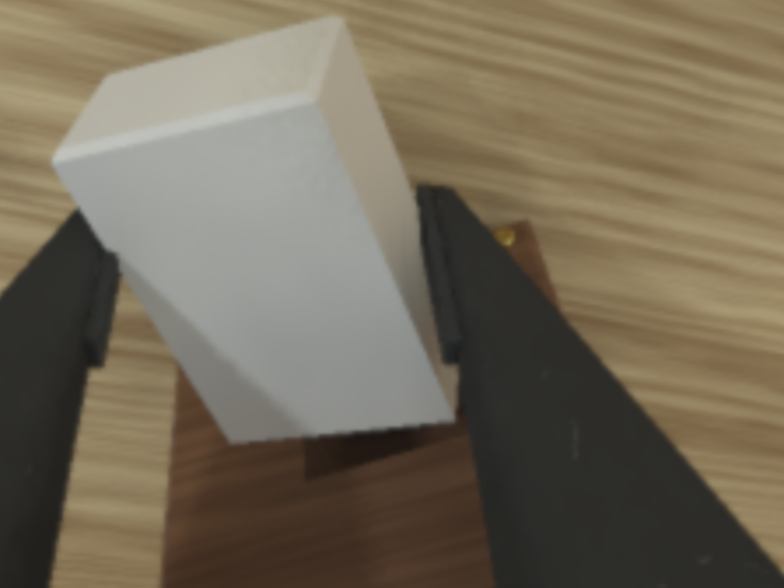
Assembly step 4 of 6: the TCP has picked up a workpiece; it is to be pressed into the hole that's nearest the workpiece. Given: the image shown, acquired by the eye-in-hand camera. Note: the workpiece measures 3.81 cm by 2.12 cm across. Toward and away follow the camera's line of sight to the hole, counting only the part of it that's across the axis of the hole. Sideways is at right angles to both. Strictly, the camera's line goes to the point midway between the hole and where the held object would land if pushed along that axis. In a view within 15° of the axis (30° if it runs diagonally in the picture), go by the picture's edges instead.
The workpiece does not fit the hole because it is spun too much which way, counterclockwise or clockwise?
clockwise
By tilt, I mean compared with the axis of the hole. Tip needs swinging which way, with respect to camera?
Away from the camera.
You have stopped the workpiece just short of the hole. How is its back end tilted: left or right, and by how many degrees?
Right, 3°
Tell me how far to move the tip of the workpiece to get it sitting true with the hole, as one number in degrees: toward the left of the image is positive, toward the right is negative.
-3°
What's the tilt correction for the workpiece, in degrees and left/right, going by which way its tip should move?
3° right
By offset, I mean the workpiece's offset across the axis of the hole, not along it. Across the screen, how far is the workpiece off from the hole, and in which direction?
7.7 mm to the left
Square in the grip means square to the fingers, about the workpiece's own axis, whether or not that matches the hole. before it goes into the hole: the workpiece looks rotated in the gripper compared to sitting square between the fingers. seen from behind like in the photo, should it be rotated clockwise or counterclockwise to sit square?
counterclockwise
